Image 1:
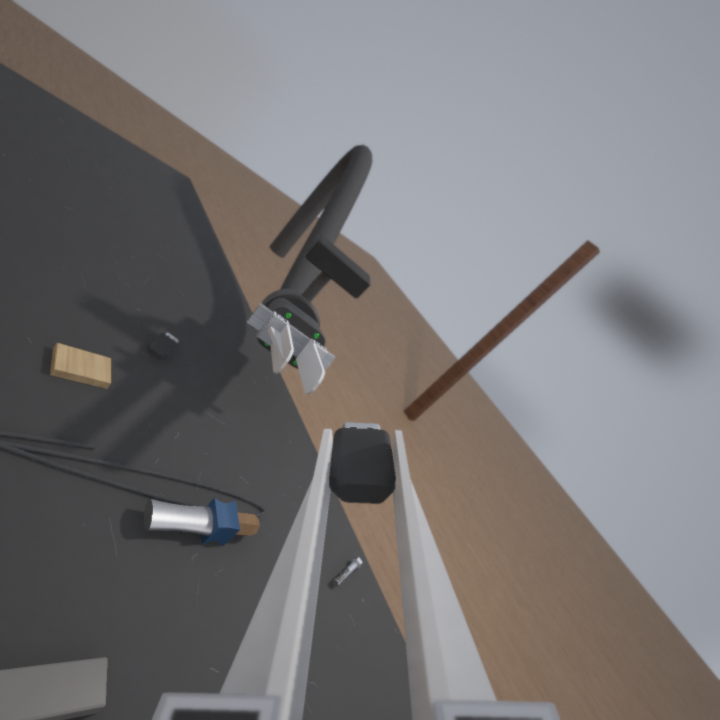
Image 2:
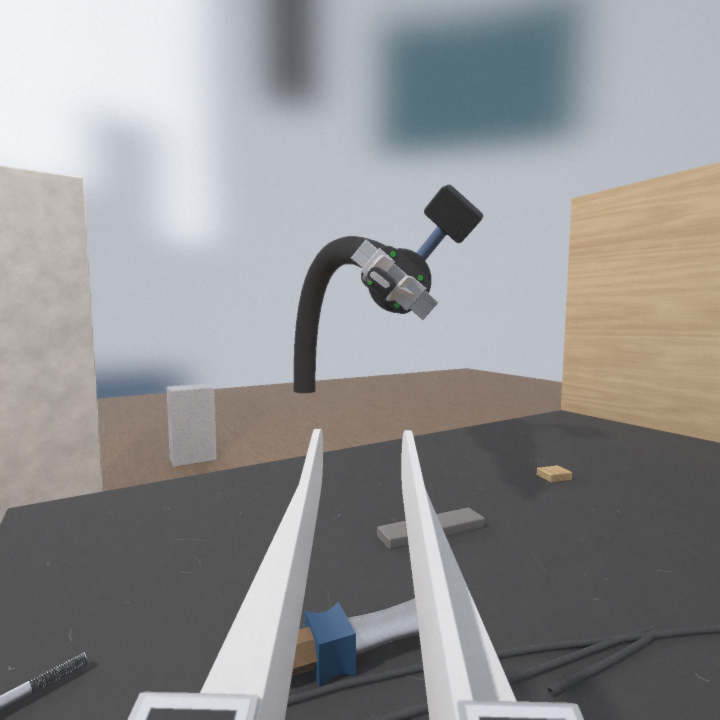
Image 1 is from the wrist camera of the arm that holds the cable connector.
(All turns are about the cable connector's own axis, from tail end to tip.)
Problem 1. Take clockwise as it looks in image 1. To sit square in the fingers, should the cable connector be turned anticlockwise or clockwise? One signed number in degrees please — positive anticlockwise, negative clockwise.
2
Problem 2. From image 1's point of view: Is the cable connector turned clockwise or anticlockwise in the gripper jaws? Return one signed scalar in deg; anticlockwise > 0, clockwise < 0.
-2
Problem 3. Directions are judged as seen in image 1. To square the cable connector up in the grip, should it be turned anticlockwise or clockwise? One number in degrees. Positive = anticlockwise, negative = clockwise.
2
